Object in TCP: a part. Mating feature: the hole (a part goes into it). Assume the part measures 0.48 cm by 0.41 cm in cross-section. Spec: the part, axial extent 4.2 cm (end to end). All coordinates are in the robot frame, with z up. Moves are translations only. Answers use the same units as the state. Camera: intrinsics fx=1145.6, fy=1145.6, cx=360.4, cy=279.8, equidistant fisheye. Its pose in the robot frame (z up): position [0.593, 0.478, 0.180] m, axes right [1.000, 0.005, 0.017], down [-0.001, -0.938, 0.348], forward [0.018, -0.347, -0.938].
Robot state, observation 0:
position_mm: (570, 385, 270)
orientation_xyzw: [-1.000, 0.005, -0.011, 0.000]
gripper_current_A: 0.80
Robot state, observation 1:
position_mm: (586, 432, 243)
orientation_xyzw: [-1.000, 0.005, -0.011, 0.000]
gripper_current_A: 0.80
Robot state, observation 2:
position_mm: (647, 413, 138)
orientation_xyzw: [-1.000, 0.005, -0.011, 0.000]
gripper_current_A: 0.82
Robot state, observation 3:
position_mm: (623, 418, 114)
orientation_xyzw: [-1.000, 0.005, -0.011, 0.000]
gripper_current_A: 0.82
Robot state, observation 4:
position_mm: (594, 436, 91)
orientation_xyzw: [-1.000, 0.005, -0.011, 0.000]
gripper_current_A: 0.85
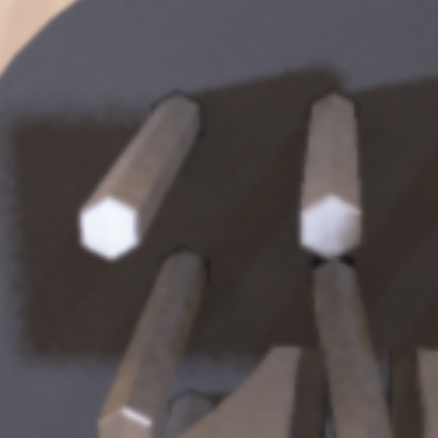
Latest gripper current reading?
0.85 A

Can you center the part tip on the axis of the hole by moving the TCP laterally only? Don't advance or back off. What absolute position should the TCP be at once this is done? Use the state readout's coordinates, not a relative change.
(594, 436, 91)
